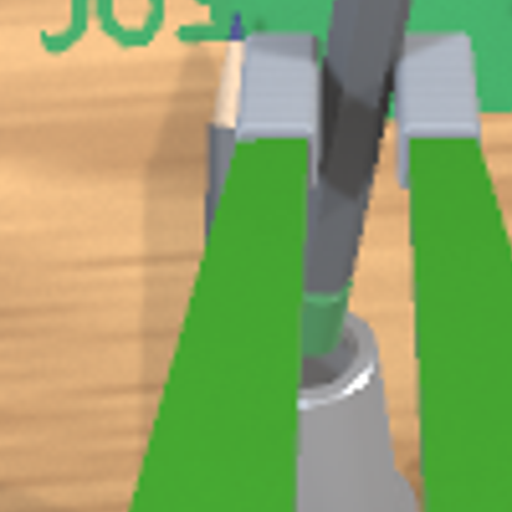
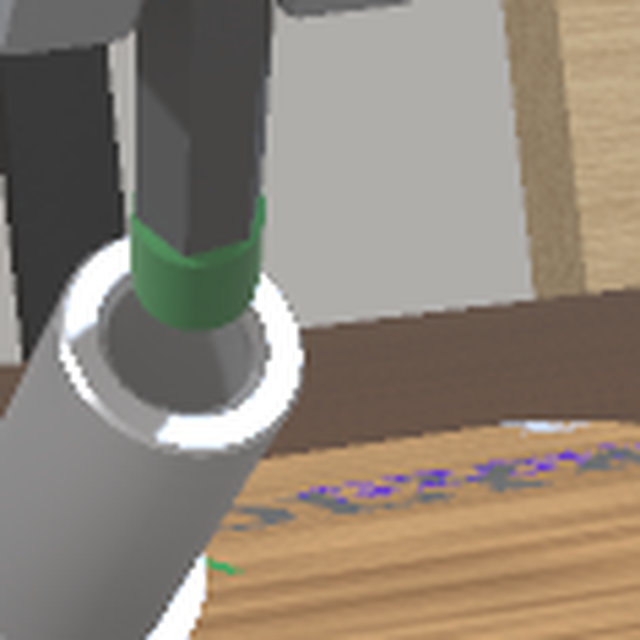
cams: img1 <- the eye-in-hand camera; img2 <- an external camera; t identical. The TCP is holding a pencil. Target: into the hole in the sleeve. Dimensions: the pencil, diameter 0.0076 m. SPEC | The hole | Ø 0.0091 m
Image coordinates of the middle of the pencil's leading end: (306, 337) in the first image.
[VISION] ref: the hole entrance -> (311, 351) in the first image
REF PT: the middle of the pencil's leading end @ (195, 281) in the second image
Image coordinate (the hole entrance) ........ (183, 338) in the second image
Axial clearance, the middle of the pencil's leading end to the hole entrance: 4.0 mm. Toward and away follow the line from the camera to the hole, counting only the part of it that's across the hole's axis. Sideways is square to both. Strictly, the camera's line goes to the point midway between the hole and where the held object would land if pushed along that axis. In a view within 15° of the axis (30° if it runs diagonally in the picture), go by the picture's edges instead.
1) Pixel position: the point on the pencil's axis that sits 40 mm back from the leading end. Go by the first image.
(362, 52)
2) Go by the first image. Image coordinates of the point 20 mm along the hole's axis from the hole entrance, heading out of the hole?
(288, 222)
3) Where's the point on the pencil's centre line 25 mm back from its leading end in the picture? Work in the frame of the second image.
(203, 65)
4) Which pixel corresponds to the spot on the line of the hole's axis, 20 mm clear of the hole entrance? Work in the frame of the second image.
(280, 160)
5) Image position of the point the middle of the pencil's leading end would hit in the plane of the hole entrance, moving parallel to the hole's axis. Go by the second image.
(177, 315)
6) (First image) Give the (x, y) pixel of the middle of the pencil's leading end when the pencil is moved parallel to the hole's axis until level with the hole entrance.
(310, 362)
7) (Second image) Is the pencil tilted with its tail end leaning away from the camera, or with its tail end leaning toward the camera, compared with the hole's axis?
Toward
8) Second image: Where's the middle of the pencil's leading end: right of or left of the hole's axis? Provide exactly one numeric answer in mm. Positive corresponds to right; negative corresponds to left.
-1
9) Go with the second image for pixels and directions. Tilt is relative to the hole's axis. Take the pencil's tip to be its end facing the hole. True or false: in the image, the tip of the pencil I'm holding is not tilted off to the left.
True
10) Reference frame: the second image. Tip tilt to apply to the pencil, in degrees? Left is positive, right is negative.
+11°
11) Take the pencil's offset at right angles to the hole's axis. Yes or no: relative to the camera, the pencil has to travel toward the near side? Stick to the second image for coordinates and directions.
Yes
